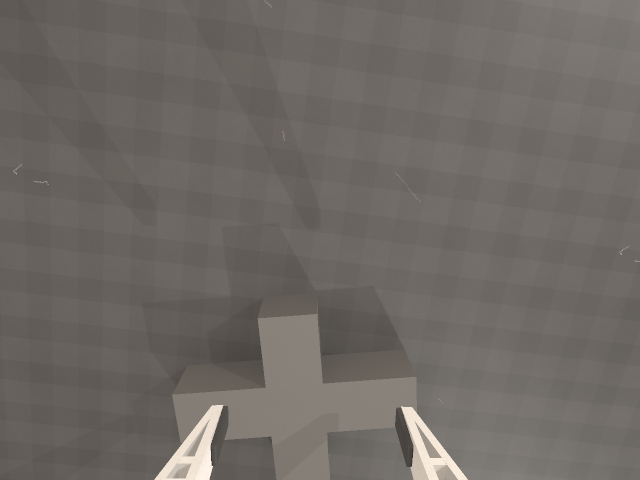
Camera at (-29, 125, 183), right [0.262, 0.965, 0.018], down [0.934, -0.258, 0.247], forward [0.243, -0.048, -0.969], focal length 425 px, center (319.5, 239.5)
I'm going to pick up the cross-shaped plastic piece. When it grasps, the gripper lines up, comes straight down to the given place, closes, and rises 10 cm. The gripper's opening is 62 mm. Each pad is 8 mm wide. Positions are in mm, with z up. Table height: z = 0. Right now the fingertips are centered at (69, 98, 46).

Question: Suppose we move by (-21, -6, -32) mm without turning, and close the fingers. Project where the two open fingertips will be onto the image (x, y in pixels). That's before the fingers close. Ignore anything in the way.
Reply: (214, 330) and (357, 332)

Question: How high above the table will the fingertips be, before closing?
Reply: 15 mm

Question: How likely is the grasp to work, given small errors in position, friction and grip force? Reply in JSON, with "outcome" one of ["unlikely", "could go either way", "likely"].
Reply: {"outcome": "likely"}

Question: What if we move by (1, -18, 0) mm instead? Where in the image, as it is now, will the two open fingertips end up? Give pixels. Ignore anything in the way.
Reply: (183, 429) and (349, 430)

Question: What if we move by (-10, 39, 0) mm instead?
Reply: (323, 366) and (494, 368)

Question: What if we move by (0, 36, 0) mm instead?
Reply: (323, 391) and (490, 392)

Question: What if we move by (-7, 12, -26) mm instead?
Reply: (262, 355) and (408, 357)

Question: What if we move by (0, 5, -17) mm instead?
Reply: (248, 385) and (399, 386)
